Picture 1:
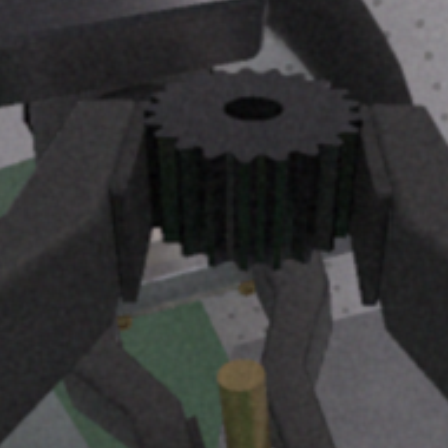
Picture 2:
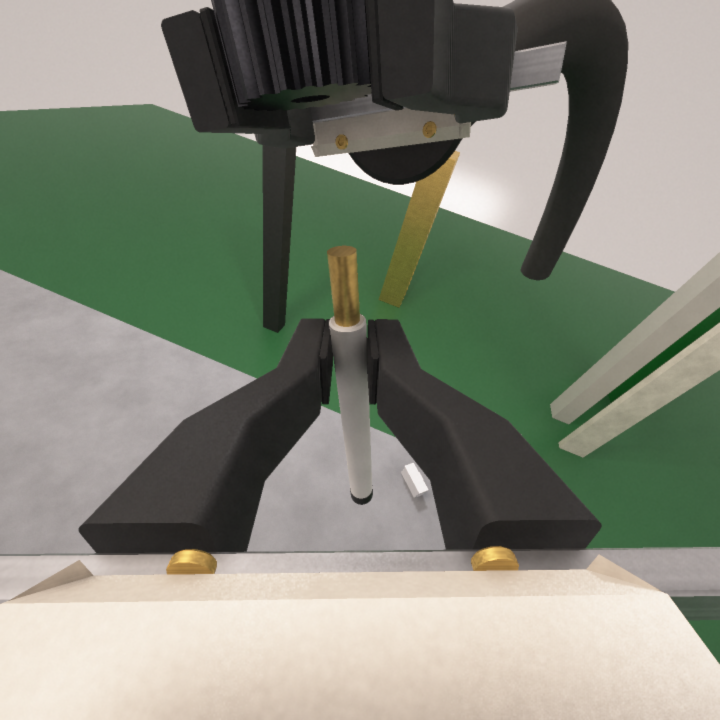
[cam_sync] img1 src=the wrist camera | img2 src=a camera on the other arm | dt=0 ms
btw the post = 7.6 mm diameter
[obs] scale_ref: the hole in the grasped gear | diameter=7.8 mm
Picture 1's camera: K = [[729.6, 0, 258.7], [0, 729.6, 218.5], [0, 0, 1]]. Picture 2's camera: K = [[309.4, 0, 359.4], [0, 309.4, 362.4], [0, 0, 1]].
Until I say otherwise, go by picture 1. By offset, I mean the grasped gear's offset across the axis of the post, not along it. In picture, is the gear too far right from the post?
Yes
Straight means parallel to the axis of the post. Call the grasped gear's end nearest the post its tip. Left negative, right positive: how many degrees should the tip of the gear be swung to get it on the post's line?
5°
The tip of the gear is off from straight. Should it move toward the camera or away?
toward
